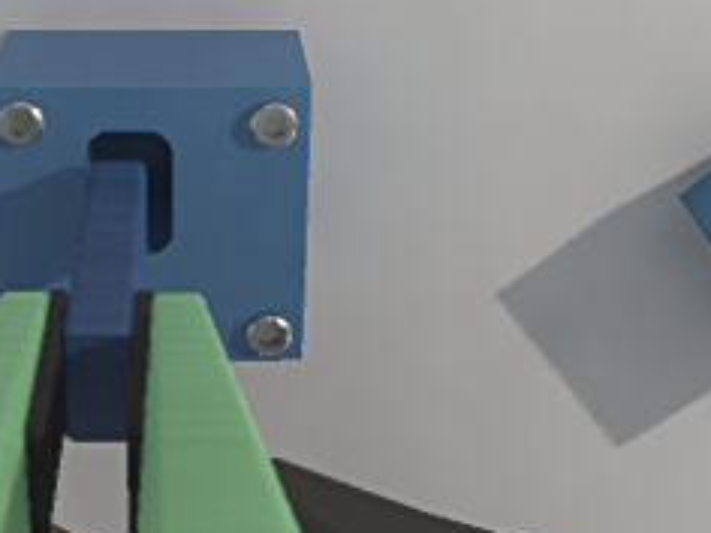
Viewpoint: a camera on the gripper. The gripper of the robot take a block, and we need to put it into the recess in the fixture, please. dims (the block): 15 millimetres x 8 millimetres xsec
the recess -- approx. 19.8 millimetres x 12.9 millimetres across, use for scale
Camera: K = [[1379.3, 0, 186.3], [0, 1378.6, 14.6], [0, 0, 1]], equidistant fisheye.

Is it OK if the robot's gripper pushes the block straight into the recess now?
Yes. It's lined up and straight, so slide it straight in.
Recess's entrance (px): (129, 193)
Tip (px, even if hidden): (119, 207)
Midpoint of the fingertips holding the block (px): (103, 339)
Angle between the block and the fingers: 0°
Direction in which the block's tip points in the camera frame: [0.00, -0.26, 0.96]
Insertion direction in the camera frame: [0.01, -0.26, 0.96]
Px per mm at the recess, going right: 6.8
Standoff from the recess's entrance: 2 mm
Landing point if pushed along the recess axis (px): (119, 201)
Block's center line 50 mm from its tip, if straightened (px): (95, 380)
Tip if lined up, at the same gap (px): (128, 199)
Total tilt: 0°
